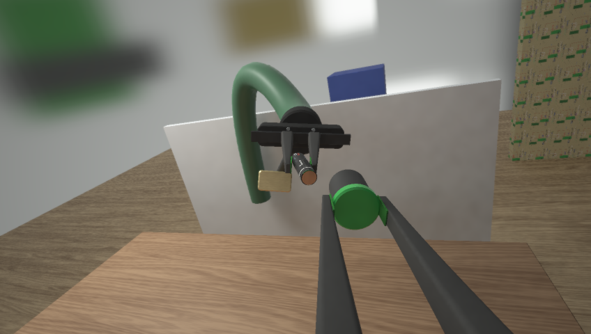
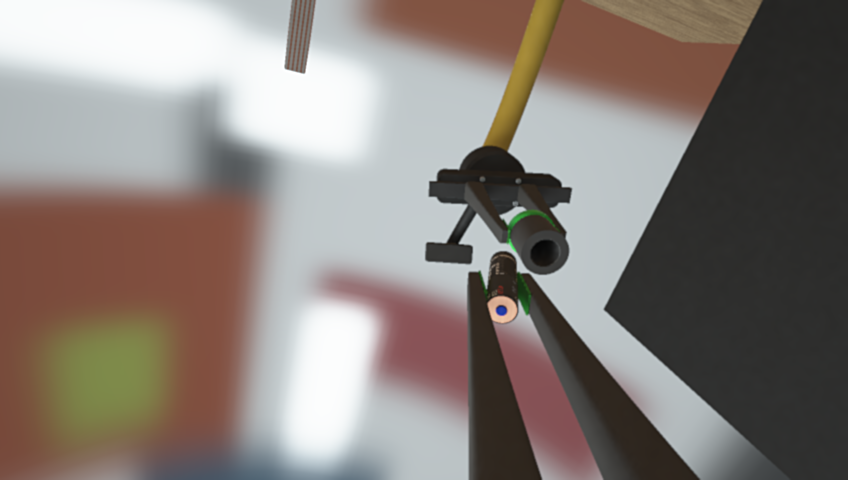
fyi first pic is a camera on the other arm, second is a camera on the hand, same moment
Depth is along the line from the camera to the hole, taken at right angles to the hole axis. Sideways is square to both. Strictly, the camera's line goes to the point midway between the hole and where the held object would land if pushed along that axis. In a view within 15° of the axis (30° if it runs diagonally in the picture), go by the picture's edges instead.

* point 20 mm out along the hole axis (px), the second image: [555, 267]
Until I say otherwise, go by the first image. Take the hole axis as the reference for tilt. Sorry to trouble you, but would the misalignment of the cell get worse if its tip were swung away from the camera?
Yes
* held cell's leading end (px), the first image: [309, 177]
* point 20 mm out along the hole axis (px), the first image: [343, 177]
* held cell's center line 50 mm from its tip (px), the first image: [298, 159]
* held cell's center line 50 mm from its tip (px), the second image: [501, 309]
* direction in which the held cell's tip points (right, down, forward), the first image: [0.18, 0.34, -0.92]
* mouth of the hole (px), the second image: [545, 253]
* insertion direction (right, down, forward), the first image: [-0.02, 0.33, -0.94]
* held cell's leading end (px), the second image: [503, 262]
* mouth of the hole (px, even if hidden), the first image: [347, 186]
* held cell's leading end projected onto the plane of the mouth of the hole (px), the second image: [496, 248]
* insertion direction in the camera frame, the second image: [0.00, -0.35, 0.94]
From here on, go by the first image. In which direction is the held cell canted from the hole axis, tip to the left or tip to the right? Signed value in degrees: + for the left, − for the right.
-10
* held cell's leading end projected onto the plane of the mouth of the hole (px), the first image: [310, 187]
